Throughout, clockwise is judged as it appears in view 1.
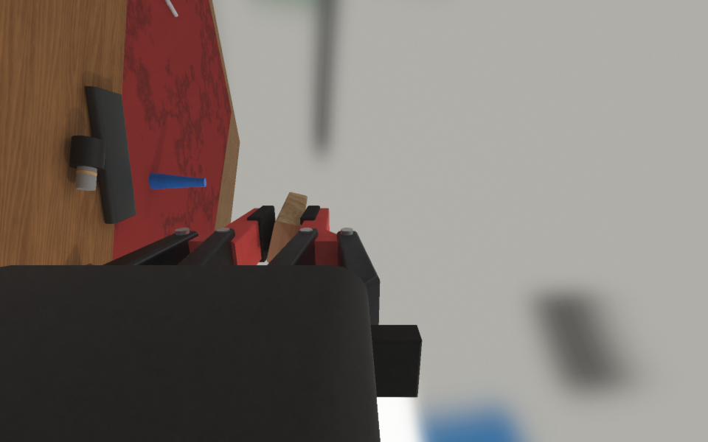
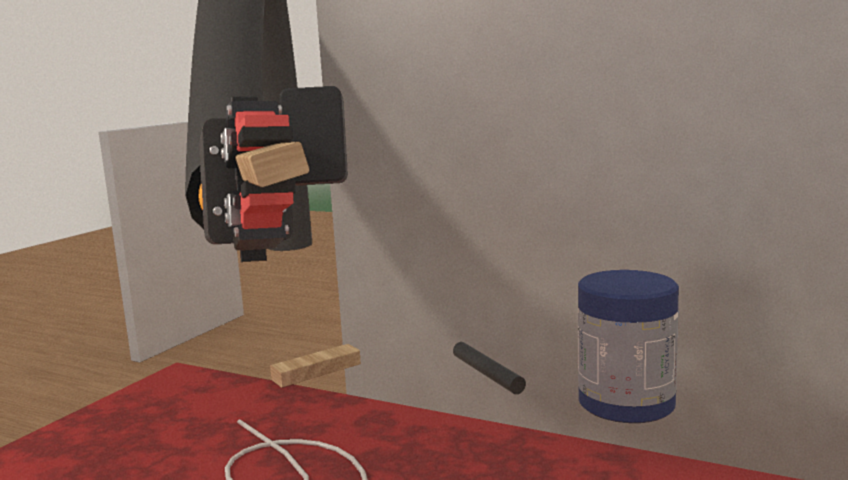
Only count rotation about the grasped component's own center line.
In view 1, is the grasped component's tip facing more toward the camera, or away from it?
away
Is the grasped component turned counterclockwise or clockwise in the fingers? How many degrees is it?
clockwise, 16°
